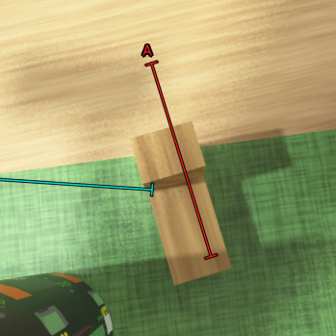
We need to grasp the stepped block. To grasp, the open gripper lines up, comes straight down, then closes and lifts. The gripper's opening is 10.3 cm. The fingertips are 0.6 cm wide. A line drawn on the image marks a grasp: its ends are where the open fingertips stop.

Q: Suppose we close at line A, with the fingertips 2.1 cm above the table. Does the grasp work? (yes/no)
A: yes
